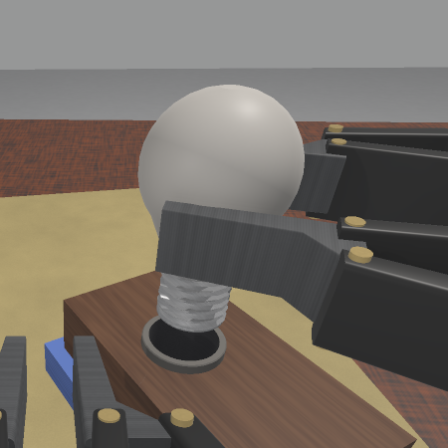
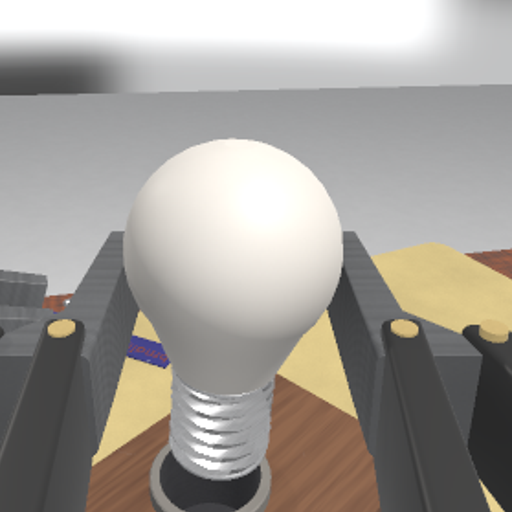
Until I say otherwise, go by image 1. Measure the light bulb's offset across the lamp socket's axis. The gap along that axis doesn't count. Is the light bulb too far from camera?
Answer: Yes
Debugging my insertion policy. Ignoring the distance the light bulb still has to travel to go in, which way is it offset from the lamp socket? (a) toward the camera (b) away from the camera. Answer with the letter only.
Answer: b
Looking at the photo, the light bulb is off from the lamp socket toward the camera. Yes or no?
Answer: No
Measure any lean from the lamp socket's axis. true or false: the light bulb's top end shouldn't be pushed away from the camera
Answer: true
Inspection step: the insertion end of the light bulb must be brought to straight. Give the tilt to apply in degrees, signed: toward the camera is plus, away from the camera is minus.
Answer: -2°
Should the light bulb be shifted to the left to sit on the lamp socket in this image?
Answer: Yes
